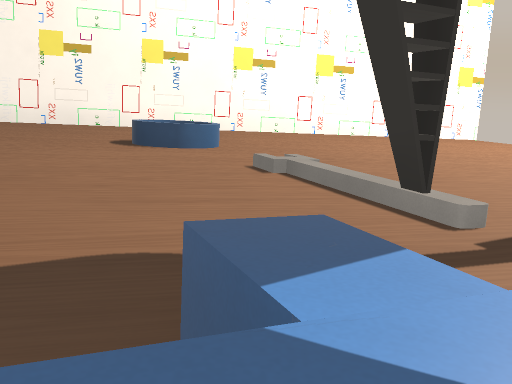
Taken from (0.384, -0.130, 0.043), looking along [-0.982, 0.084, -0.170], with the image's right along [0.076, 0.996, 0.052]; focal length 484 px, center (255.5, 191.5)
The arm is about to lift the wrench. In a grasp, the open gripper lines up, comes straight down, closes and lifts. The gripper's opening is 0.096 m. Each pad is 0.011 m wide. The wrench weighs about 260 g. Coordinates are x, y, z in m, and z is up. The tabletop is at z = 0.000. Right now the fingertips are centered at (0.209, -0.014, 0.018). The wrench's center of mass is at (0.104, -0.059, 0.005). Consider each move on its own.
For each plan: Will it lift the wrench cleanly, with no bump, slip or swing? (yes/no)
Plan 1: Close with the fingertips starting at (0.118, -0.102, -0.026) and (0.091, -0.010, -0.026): no
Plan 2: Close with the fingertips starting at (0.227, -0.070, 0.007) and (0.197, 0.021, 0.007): no
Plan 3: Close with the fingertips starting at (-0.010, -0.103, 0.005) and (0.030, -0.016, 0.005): no
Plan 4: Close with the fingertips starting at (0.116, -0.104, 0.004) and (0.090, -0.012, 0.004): yes
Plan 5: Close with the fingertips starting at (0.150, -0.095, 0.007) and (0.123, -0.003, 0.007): yes
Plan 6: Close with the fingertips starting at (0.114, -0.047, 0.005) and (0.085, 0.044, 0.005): no
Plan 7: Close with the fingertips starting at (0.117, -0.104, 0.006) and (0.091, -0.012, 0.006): yes
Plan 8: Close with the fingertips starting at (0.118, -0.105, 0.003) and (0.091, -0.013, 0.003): yes
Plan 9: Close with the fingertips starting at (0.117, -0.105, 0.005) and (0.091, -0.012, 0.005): yes
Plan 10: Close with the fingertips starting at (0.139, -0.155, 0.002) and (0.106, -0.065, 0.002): no
